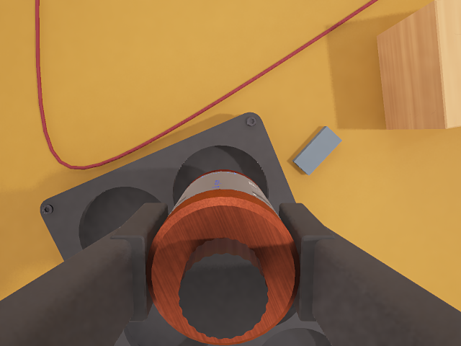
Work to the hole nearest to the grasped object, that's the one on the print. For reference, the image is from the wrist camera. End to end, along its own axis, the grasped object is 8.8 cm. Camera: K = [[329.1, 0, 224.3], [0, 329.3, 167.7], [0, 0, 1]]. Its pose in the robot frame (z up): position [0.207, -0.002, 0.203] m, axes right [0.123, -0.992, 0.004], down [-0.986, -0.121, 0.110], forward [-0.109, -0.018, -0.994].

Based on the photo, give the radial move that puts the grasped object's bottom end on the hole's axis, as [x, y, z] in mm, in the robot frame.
[6.7, 2.2, 0.0]
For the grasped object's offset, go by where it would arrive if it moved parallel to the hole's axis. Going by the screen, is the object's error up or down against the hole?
The error is down on the screen.
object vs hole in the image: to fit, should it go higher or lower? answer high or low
high
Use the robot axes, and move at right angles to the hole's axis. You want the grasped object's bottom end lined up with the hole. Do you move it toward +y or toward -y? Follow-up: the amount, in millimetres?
2 mm +y
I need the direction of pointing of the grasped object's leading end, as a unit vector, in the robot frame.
[-0.01, 0.00, -1.00]
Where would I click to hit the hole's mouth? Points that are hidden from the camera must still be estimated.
[220, 193]
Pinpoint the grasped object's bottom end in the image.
[223, 212]
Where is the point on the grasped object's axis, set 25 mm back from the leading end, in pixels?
[223, 225]
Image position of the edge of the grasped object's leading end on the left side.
[183, 212]
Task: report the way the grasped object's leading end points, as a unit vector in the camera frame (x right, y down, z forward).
[-0.01, -0.10, 0.99]
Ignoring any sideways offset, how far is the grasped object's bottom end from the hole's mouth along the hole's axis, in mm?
Unclear from nearly end-on: roughly 1 to 21 mm. A look from the side would help.
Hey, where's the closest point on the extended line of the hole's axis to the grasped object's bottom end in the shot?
[220, 198]
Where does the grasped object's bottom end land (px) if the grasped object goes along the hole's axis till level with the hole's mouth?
[223, 205]
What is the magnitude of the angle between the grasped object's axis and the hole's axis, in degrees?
0
